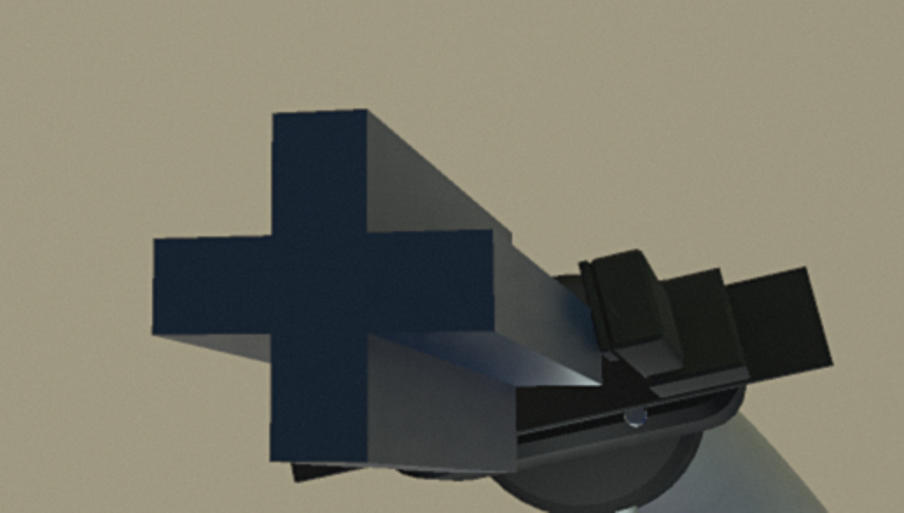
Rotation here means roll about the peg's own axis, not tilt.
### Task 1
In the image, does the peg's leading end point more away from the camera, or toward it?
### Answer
toward
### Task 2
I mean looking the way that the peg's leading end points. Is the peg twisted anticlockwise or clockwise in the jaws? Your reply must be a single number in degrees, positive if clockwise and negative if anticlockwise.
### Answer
-12
